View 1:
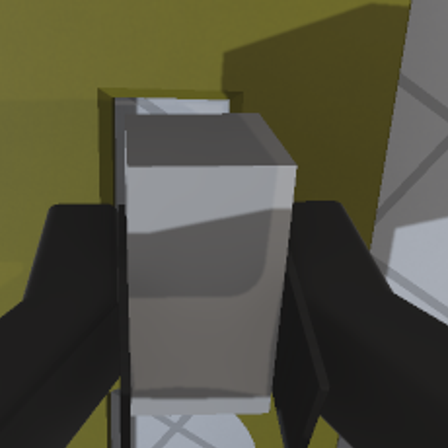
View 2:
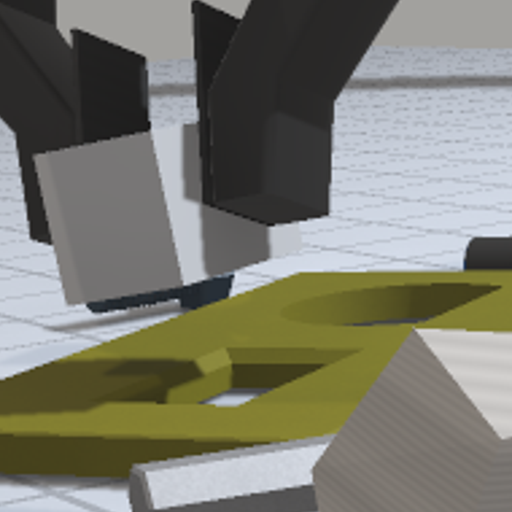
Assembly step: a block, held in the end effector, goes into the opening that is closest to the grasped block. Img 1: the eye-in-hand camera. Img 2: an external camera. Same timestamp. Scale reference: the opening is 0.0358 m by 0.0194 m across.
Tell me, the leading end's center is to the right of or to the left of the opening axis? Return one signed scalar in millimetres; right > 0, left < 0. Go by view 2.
-4.7
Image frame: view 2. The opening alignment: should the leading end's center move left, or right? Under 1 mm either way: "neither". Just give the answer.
Right
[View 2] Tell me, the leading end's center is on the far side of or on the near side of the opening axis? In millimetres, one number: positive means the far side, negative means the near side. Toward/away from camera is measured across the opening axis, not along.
-0.1
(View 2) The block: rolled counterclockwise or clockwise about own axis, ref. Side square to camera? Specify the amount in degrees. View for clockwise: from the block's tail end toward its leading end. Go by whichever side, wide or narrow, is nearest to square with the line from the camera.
Clockwise, 31°
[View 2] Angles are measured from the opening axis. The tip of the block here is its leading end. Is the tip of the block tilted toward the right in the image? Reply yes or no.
yes
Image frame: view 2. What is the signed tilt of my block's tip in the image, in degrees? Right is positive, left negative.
7°
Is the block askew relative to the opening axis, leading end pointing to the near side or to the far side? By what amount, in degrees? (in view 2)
Near side, 5°
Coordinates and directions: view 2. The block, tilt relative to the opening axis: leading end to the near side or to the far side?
Near side
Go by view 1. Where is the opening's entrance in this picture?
(167, 203)
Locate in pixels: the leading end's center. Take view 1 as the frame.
(187, 227)
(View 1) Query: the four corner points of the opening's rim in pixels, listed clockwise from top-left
(109, 99), (230, 103), (218, 297), (112, 290)
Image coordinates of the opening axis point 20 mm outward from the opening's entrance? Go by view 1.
(157, 257)
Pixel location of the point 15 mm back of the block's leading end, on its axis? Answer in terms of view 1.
(199, 278)
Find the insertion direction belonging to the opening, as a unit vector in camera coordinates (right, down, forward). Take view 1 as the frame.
[0.11, -0.40, 0.91]
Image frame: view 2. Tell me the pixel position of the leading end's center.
(188, 277)
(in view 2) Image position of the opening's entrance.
(230, 374)
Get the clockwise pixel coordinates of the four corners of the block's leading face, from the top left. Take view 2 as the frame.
(66, 306), (193, 268), (303, 249), (183, 286)
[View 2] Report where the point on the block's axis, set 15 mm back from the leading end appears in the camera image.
(166, 170)
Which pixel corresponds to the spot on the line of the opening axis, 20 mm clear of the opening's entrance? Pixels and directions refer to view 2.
(218, 233)
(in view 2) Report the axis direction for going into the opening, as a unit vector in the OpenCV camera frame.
[0.07, 0.97, 0.24]
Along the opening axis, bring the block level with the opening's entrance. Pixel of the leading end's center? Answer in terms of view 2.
(197, 377)
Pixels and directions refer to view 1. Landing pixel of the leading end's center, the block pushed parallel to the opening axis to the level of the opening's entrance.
(191, 192)
